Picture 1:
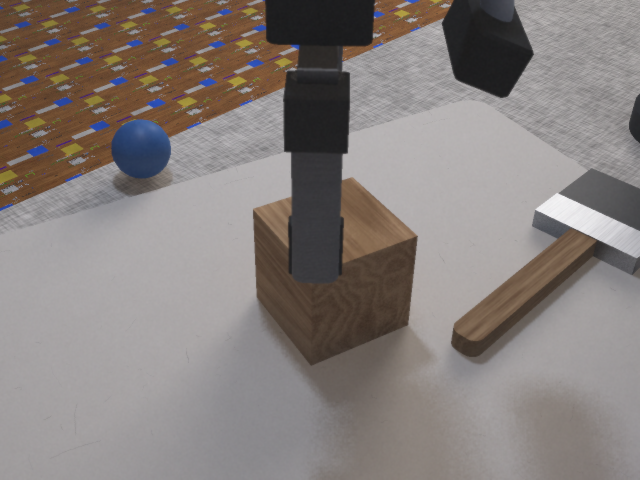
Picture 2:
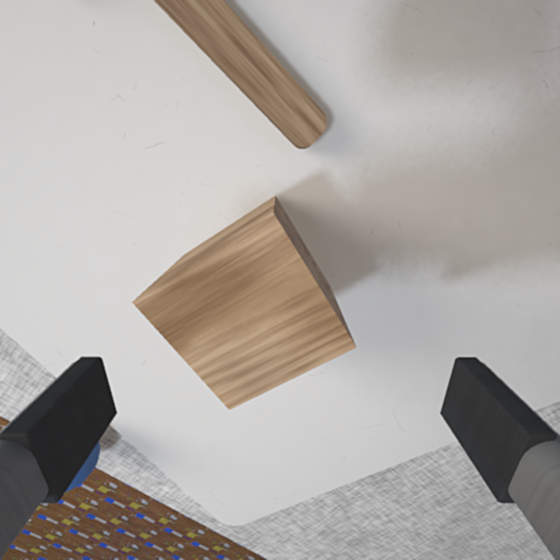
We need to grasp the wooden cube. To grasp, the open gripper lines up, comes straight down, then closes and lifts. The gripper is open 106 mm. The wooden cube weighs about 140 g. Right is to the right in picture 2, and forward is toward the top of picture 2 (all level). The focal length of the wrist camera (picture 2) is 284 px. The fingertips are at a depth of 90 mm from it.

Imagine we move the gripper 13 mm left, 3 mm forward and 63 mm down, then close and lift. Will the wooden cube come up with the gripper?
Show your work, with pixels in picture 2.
Open fingertips: (151, 293) and (355, 294)
Their height above the table: 23 mm
Way in: clear.
The fingers overlap it by 39 mm from their tips.
Width at the pads: 82 mm
Once gripped, the pads press on it about 10° from head-on.
Weight: about 140 g
Center of mass: (254, 292), 6 mm horizontally from the middle of where it's gripped
The pads can hold that.
Answer: Yes.

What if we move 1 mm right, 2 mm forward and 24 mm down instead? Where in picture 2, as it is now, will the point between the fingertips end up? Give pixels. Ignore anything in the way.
(281, 337)

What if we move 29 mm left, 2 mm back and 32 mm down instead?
(210, 336)

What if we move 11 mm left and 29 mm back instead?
(247, 450)

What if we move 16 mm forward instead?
(278, 343)
